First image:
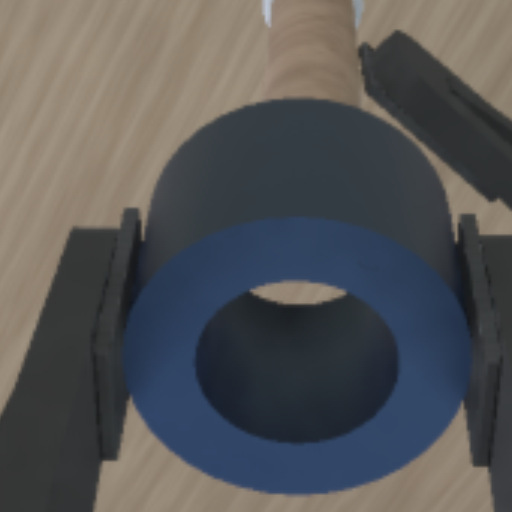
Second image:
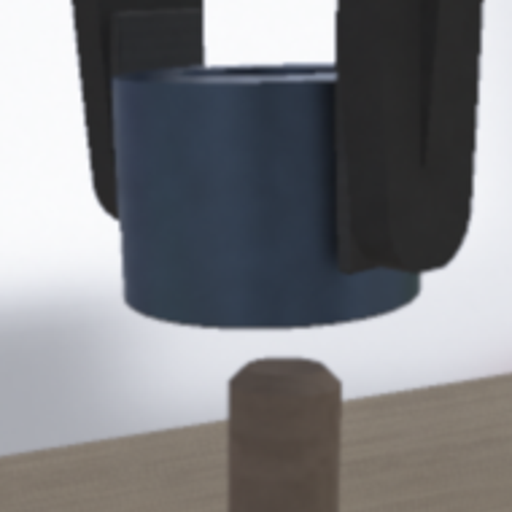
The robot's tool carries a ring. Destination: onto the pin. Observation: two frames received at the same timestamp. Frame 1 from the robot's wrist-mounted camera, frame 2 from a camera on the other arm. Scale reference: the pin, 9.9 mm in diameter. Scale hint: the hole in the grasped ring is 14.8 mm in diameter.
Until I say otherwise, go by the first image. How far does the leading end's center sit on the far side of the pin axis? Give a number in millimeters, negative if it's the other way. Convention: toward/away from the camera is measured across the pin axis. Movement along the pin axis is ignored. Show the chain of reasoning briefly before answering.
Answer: The first image: leading end at (299, 231), pin at (311, 190)
The second image: leading end at (272, 293), pin at (285, 365)
Let g be the gap along the axis, d the offset away from the first image's camera, and s the offset to the right in the first image
s ≈ -0.9 mm
In the first image it looks 3.5 mm out along the axis: 0.44 g + 0.9 d + 0.01 s = 3.5
In the second image it looks 6.1 mm out along the axis: 0.97 g - 0.17 d - 0.17 s = 6.1
Solving: g = 6.3 mm, d = 0.8 mm
Answer: 0.8

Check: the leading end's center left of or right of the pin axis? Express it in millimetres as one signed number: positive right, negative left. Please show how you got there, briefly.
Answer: Leading end at (299, 231), pin at (311, 190)
Gap along the axis ≈ 6.3 mm
Pushed straight on, it lands at (300, 198)
Its miss has a component of 10.7 px left
Scale that way ≈ 11.5 px/mm
Offset = 10.7 / 11.5 = 0.9 mm
Answer: -0.9

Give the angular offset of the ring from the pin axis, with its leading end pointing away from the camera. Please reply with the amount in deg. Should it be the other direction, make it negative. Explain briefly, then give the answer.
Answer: If it were straight, the ring would be seen about 28° from end-on
It's seen about 31° from end-on
Its rear end leans 31 - 28 = 3° away from the camera, so its leading end points towards the camera
Answer: -3
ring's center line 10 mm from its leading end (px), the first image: (298, 298)
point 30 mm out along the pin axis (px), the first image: (309, 380)
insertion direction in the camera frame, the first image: [0.01, -0.27, 0.96]
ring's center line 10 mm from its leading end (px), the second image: (269, 176)
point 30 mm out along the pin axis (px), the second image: (292, 12)
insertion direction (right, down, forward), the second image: [-0.02, 0.97, 0.26]
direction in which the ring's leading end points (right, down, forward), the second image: [0.02, 0.95, 0.30]
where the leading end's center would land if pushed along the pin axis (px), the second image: (271, 365)
